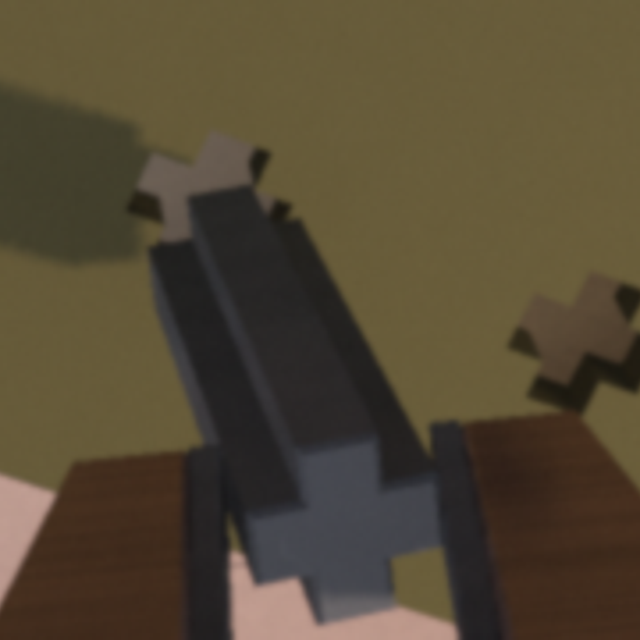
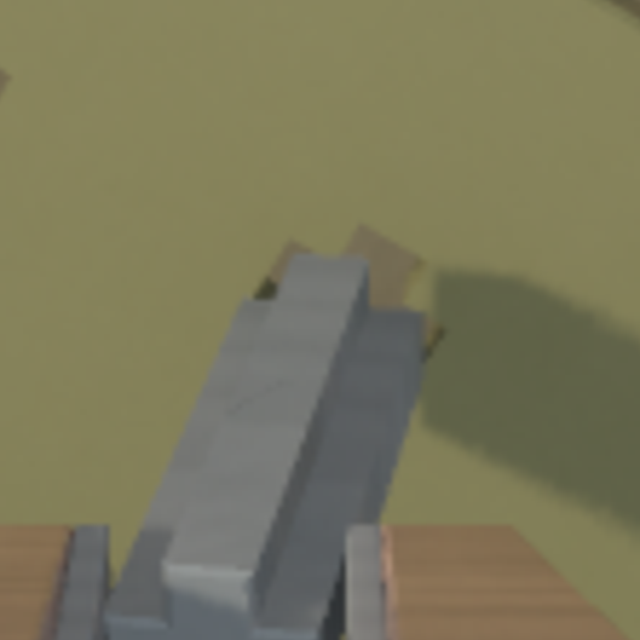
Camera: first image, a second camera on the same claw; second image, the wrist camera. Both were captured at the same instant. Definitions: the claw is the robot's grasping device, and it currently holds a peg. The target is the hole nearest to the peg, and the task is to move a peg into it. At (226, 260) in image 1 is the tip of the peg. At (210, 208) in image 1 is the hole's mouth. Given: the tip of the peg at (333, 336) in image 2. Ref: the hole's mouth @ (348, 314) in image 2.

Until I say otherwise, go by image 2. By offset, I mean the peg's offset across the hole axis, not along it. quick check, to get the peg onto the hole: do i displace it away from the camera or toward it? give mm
away from the camera, 0.8 mm

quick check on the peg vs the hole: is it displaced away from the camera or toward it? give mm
toward the camera, 0.8 mm

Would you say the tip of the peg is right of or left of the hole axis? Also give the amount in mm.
0.5 mm left

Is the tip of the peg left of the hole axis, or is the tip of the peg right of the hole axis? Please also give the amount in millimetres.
0.5 mm left

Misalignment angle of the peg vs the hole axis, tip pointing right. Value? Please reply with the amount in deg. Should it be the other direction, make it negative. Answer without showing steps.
4

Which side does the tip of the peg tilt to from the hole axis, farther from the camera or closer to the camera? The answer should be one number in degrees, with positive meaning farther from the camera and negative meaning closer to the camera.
-5

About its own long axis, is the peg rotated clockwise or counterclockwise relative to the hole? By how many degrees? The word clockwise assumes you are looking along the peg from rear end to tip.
30° counterclockwise

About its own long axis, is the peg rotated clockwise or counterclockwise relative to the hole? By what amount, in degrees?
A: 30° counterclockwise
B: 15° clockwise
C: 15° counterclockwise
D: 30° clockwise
A
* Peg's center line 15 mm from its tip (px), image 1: (284, 389)
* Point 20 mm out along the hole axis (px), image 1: (250, 402)
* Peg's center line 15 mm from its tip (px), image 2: (273, 497)
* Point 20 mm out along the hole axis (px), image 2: (312, 502)
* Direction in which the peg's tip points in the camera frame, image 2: [0.18, -0.31, 0.94]
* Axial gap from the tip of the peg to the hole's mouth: 4.5 mm
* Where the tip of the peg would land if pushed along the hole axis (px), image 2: (341, 298)
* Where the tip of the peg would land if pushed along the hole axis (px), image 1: (218, 220)

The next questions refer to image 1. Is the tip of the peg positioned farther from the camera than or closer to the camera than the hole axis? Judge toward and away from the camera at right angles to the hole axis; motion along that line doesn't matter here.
Farther

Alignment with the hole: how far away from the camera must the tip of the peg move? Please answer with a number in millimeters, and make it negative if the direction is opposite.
-0.9
